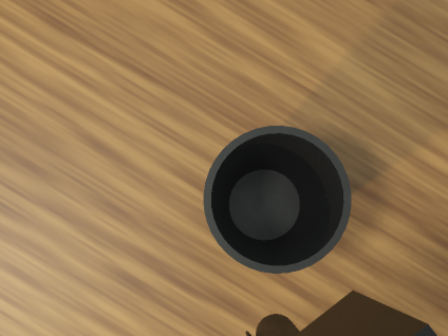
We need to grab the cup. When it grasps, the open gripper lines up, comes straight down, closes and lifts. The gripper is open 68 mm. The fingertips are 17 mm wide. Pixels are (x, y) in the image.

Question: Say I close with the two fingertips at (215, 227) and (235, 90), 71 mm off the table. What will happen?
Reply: A finger hits the cup on the way in.
